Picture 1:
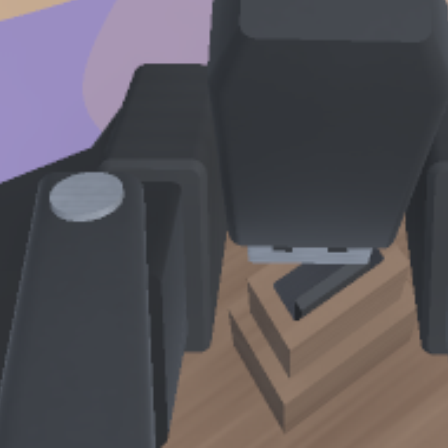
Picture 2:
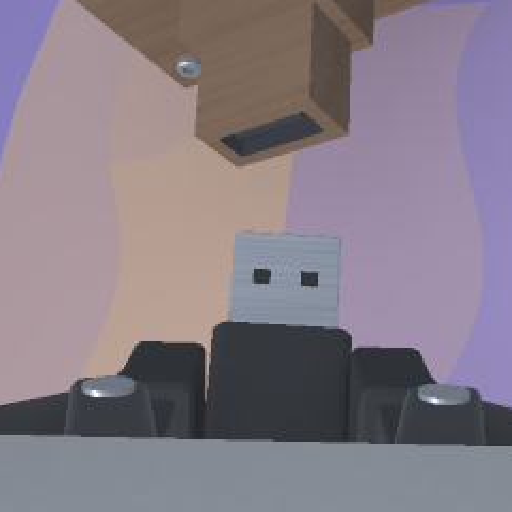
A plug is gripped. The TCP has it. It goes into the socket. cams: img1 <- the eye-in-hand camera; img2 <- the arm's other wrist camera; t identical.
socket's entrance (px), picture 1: (329, 271)
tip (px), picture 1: (308, 240)
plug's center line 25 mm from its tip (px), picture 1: (317, 160)
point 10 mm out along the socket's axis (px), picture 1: (332, 241)
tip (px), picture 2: (287, 242)
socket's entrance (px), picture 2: (271, 135)
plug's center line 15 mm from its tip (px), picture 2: (280, 362)
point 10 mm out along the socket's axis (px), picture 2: (267, 210)
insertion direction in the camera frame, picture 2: [0.04, -0.96, 0.28]
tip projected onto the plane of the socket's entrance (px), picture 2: (293, 129)
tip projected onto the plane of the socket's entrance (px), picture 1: (306, 285)
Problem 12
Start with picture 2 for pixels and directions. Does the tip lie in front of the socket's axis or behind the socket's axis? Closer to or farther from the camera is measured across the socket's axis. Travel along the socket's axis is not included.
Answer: in front
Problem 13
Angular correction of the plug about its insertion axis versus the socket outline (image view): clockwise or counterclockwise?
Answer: counterclockwise
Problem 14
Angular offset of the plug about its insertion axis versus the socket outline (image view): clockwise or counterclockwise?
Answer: clockwise
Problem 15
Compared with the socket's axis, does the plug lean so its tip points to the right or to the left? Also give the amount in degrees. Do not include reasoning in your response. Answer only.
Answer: right, 1°
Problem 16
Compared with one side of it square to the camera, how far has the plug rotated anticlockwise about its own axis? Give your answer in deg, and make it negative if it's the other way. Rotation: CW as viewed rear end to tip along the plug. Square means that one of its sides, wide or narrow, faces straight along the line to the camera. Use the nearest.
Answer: 1
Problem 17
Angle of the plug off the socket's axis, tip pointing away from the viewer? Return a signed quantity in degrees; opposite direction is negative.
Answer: 5
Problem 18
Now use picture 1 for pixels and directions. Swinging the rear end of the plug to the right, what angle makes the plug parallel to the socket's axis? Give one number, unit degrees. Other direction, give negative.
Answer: -1
